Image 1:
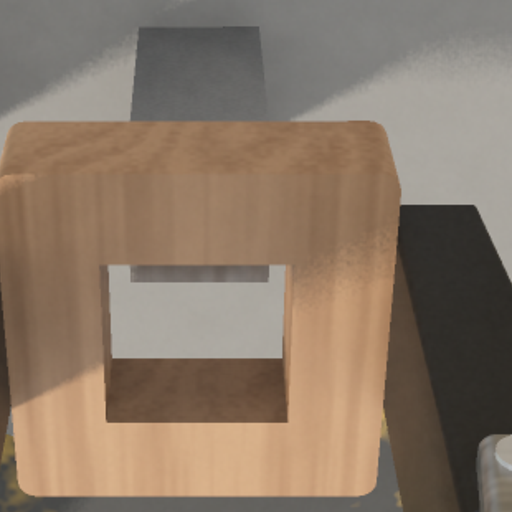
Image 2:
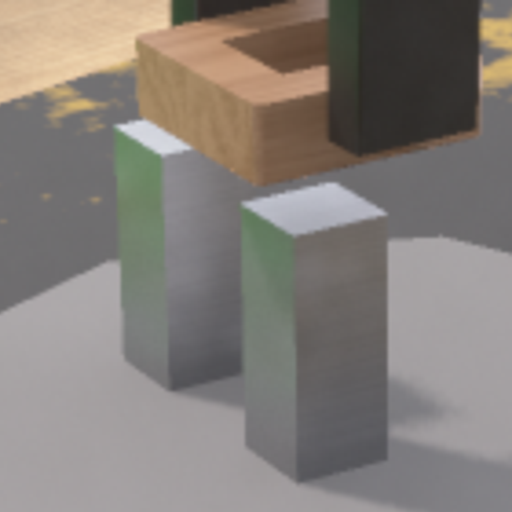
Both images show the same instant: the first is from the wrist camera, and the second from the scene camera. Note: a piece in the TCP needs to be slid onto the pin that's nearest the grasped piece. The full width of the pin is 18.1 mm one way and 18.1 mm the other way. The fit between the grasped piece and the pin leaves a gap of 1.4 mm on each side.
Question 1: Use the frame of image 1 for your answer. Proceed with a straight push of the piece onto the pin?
Yes. It's lined up and straight, so slide it straight on.
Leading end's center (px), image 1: [196, 284]
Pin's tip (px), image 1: [199, 220]
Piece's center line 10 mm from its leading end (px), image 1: [196, 329]
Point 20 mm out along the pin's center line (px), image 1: [199, 302]
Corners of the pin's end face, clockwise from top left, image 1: [126, 156], [272, 156], [268, 282], [130, 282]
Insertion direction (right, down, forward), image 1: [0.00, -0.55, 0.84]
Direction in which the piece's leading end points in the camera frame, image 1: [0.00, -0.55, 0.84]
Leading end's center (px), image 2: [307, 125]
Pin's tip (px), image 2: [313, 208]
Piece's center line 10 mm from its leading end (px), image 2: [306, 66]
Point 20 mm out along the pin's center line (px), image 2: [312, 93]
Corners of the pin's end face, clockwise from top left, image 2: [240, 203], [333, 181], [388, 213], [293, 236]
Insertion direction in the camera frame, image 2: [0.06, 0.86, 0.52]
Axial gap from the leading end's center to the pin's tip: 14.6 mm
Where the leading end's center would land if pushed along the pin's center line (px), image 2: [308, 208]
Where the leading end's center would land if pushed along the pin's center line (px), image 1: [196, 226]
